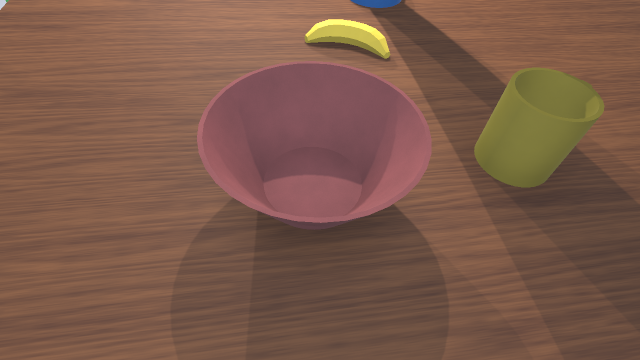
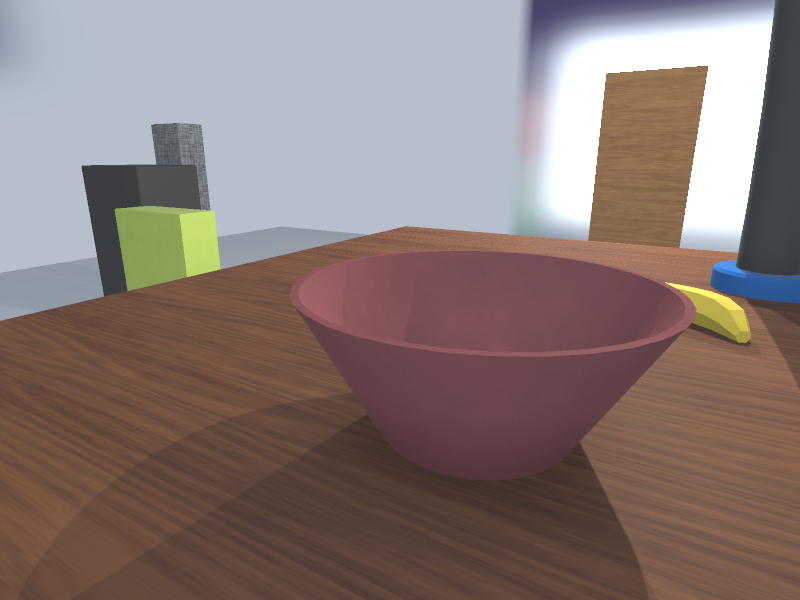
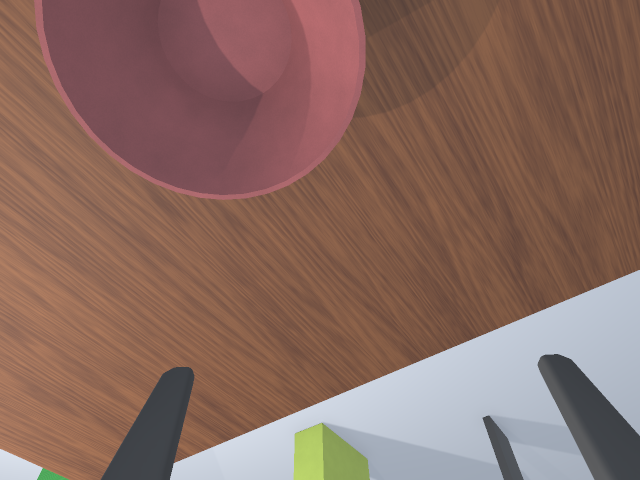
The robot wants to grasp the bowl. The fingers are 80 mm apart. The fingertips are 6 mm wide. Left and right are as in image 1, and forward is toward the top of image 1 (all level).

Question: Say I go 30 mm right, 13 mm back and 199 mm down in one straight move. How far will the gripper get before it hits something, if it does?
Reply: All the way
